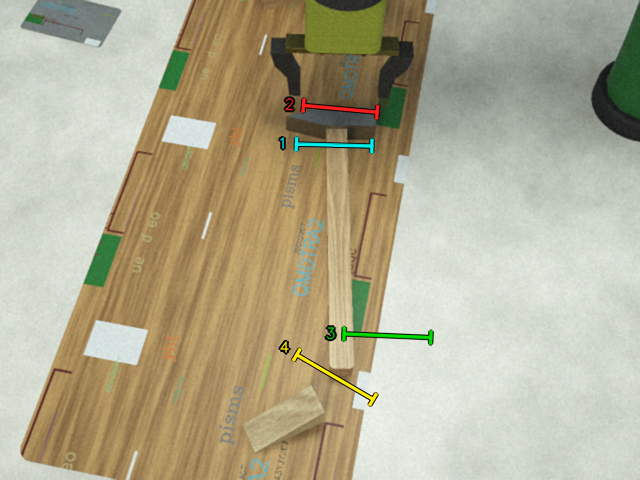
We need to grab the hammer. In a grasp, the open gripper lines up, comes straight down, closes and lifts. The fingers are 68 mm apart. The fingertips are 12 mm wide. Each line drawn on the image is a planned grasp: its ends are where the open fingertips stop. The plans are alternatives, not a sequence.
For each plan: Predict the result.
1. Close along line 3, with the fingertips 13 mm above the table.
A finger hits the hammer on the way in.
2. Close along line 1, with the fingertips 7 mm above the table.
It's held firmly, and lifts cleanly.
